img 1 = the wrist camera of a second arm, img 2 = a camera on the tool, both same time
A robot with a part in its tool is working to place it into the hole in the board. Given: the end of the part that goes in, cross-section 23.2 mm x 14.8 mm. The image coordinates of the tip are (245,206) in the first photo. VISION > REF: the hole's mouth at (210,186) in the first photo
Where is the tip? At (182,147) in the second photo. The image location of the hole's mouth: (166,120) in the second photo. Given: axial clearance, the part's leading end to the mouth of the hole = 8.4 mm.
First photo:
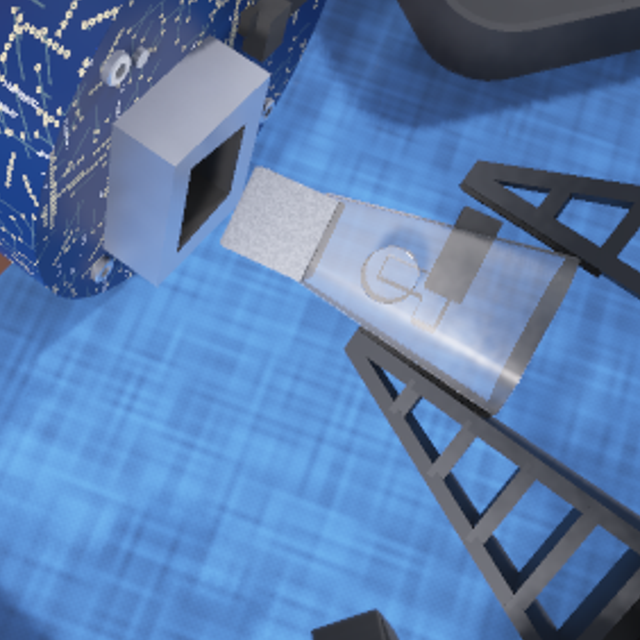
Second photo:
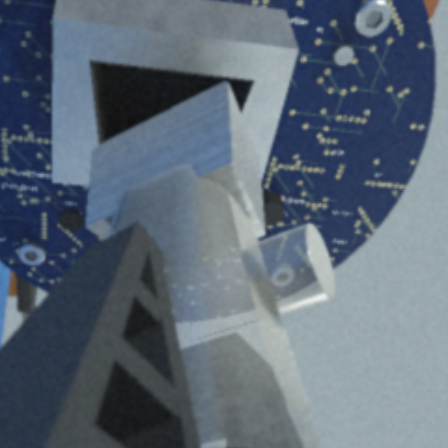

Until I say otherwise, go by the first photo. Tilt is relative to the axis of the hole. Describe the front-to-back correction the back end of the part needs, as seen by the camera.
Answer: Leaning toward the camera
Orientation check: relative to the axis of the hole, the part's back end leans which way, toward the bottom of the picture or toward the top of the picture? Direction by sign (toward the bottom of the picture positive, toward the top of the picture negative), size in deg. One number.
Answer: -10
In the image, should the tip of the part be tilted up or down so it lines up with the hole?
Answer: up
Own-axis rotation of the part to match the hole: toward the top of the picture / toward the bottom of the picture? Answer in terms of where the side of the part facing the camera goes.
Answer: Up
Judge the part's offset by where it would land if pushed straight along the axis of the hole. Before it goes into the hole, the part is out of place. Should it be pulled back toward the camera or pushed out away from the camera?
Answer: Pushed out
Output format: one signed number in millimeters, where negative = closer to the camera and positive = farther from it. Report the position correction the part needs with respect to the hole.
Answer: 2
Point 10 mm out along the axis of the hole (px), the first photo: (253,215)
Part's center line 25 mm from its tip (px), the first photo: (371,262)
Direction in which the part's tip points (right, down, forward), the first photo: [-0.88, -0.44, 0.15]
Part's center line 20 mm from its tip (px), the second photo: (183,252)
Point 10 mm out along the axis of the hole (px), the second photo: (167,155)
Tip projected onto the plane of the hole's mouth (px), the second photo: (180,118)
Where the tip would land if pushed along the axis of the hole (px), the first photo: (209,181)
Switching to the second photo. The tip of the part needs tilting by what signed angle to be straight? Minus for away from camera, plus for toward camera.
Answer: -12°
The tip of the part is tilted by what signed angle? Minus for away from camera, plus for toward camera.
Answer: +12°
